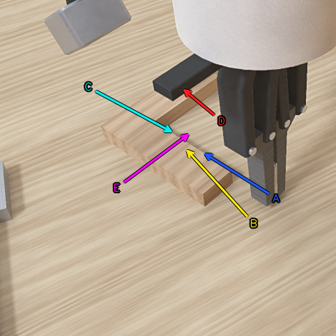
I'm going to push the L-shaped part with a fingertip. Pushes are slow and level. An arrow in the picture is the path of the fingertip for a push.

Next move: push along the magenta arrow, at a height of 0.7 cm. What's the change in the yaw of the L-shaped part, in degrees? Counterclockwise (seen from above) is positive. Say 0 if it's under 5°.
16
